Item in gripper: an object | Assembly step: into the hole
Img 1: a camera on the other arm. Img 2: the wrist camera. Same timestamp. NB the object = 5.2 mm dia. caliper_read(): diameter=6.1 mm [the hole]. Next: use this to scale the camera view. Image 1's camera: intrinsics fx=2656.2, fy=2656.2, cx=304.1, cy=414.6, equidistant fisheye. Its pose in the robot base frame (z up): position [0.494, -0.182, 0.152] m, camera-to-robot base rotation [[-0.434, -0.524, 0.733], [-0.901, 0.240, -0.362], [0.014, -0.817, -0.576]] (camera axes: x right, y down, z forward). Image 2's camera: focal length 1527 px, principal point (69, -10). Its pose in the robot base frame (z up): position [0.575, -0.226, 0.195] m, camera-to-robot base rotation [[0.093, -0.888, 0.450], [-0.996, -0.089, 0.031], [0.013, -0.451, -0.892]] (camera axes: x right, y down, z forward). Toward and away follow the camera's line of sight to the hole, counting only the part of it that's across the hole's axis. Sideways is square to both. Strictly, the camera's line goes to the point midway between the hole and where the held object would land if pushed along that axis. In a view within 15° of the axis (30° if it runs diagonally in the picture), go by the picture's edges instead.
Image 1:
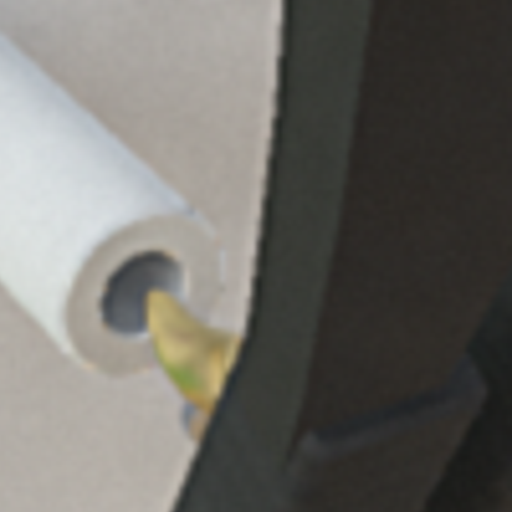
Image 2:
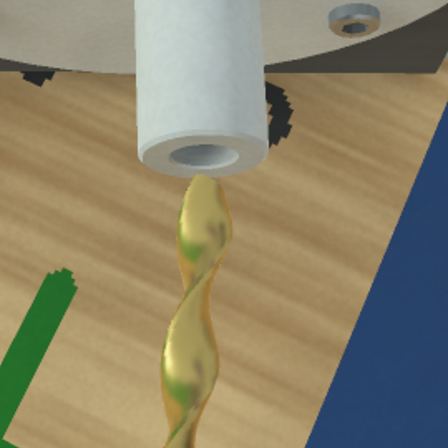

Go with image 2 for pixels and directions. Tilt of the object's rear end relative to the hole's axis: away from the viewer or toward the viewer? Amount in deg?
9 degrees toward
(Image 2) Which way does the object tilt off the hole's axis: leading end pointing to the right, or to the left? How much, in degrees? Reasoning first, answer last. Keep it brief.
Leading end at (209, 187)
20 mm back along its center line: (186, 393)
If it were straight, that would be at (218, 404)
The difference has a component of 31.2 px to the left
At about 11.57 px/mm, that's 31.2 / 11.57 = 2.7 mm
Its rear end leans asin(2.7 / 20) = 8° that way, so its leading end points to the right
Final answer: 8 degrees right
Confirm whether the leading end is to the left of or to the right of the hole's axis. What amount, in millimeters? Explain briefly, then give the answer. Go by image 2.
Leading end at (209, 187), hole at (203, 157)
Gap along the axis ≈ 2.8 mm
Pushed straight in, it lands at (208, 159)
Its miss has a component of 4.7 px to the right
Scale that way ≈ 10.67 px/mm
Offset = 4.7 / 10.67 = 0.4 mm
Final answer: 0.4 mm right
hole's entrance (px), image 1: (144, 294)
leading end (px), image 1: (172, 319)
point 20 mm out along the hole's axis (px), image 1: (306, 454)
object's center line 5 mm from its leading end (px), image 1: (199, 351)
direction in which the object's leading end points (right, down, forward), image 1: [-0.38, -0.42, 0.82]
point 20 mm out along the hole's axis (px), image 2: (212, 371)
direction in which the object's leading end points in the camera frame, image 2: [0.15, -0.81, 0.56]
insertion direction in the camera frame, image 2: [0.00, -0.89, 0.45]
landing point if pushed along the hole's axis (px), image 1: (151, 298)
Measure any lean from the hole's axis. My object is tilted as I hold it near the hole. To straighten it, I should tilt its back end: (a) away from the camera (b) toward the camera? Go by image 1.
a
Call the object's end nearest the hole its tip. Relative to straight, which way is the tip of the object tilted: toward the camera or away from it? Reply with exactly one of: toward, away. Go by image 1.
away
